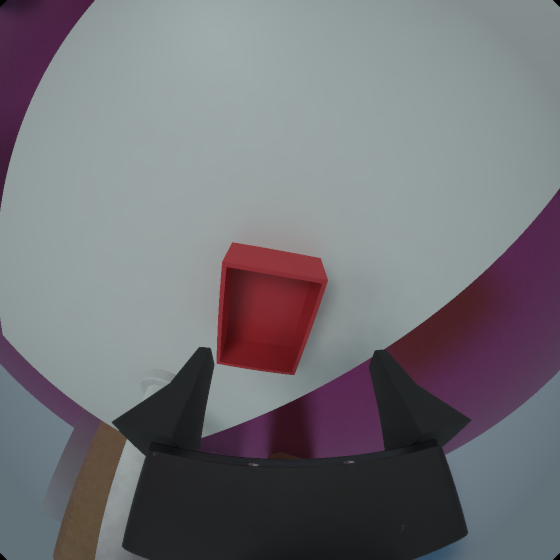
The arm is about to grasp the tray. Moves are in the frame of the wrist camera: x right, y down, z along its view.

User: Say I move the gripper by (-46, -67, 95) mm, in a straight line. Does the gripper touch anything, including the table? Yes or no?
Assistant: Yes

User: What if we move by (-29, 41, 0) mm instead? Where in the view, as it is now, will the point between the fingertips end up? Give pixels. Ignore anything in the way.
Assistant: (246, 419)

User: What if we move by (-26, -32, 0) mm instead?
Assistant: (247, 304)
